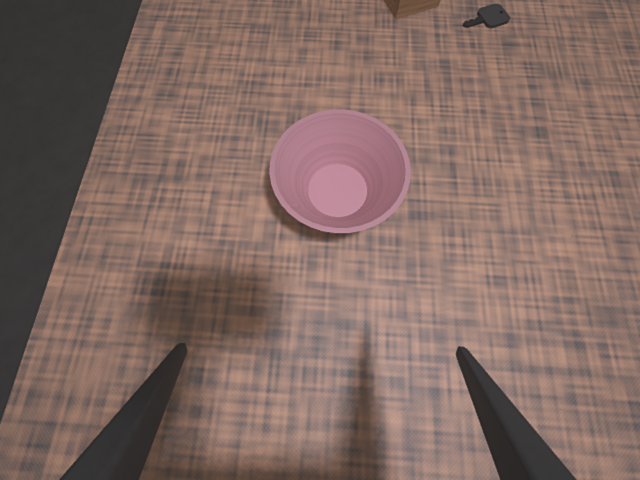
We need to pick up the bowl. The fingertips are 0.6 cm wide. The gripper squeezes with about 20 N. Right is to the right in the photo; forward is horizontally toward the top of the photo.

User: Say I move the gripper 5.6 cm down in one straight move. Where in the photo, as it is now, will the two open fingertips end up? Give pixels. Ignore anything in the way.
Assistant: [227, 347] and [414, 350]

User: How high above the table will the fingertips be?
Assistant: 4.6 cm

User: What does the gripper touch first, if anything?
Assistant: Nothing

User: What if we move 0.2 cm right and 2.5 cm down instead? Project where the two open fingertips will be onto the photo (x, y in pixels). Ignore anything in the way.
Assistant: [213, 347] and [439, 350]

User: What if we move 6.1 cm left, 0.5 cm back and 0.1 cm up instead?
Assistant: [17, 360] and [291, 363]

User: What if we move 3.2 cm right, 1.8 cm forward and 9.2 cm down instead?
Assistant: [293, 319] and [446, 321]

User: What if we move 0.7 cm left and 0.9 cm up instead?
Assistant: [156, 346] and [448, 350]
